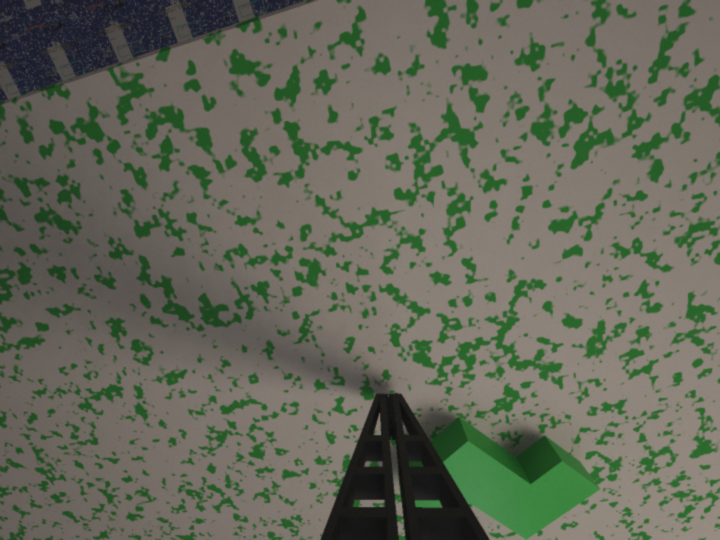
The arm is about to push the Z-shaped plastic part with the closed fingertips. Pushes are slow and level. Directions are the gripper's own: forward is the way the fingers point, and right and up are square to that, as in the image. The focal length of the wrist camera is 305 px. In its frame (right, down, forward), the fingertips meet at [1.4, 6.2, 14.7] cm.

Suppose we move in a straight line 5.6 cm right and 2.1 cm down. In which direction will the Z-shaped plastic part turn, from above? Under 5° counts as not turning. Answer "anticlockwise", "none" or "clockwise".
clockwise

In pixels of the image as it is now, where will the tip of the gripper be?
[500, 433]

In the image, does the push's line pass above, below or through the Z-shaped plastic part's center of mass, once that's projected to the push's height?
Above it
